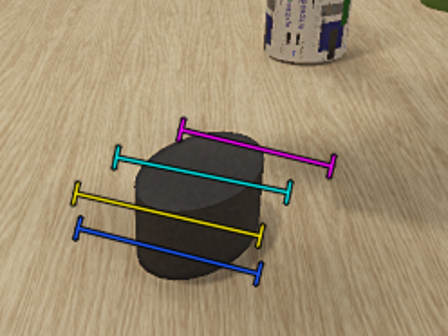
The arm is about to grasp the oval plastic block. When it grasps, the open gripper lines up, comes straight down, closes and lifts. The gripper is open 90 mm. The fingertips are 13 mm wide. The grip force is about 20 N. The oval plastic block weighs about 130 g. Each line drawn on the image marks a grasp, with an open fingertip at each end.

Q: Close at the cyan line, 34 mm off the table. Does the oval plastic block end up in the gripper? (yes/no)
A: yes
